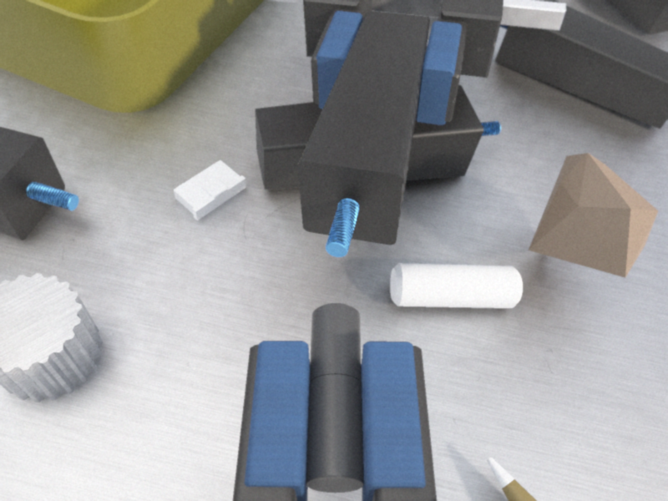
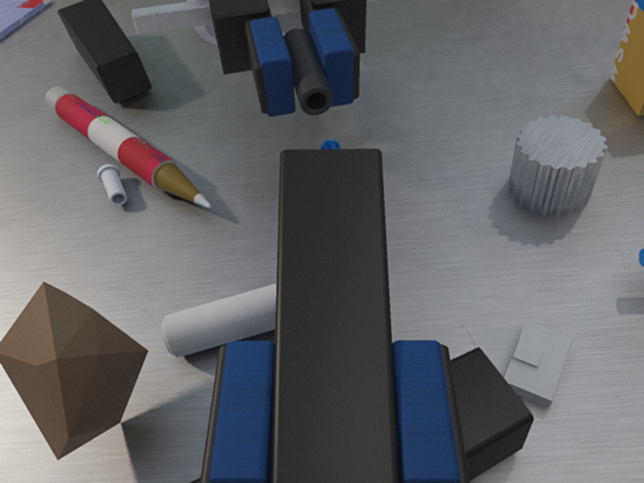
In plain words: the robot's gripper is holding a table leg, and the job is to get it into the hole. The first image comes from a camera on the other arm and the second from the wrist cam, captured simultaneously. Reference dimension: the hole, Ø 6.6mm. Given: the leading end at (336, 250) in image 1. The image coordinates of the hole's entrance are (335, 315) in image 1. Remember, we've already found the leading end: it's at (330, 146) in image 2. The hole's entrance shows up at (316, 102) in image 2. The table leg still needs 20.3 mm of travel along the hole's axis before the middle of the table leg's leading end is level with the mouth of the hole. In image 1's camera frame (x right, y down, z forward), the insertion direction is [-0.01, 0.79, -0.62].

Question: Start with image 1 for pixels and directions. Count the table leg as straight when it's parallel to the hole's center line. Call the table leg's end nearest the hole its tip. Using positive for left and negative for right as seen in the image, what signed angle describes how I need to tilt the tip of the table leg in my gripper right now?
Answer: -12.2°

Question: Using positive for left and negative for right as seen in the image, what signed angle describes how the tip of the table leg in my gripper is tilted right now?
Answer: 12.2°

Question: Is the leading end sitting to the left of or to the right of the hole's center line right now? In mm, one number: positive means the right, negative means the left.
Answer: 0

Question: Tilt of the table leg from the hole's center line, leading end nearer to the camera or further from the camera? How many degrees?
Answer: 1.0° nearer

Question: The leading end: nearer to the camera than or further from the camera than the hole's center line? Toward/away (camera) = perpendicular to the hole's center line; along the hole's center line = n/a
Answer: Further
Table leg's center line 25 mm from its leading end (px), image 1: (355, 183)
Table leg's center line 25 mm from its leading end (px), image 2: (331, 207)
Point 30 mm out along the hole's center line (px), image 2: (337, 163)
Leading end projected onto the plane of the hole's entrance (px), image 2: (316, 106)
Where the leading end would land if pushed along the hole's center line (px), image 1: (335, 318)
